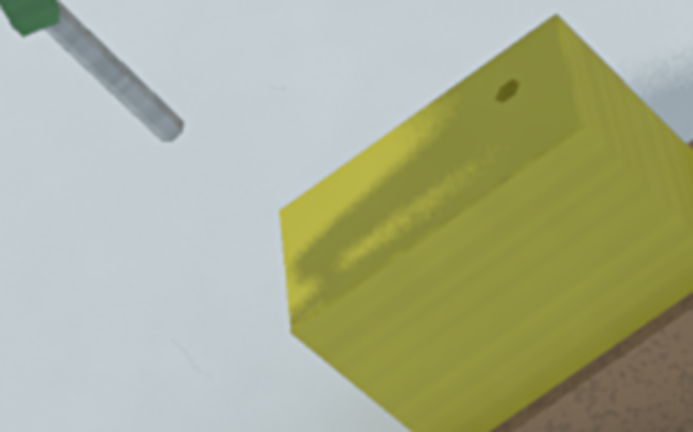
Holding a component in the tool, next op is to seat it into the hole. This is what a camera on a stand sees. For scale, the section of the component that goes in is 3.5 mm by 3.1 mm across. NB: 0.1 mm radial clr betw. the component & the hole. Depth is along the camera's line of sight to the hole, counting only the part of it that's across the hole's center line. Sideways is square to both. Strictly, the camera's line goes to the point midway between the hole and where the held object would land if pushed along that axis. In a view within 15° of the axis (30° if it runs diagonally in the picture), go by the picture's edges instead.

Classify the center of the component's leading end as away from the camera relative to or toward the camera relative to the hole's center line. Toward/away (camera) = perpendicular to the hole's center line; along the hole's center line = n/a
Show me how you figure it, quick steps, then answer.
Tip at (174, 132), hole at (507, 90)
Gap along the axis ≈ 21.9 mm
Pushed straight in, it lands at (303, 242)
Its miss has a component of 42.2 px away from the camera
Scale that way ≈ 4.16 px/mm
Offset = 42.2 / 4.16 = 10.1 mm
Answer: away
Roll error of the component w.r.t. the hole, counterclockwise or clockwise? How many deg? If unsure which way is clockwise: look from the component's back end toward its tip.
Can't tell exactly from this view: somewhere between 12 degrees counterclockwise and 46 degrees counterclockwise. I'd look again from closer, or from another side.
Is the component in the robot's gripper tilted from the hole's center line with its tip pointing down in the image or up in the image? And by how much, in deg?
down, 3 degrees
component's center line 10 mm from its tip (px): (116, 77)
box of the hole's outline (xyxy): [495, 79, 519, 102]
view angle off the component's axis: 62 degrees
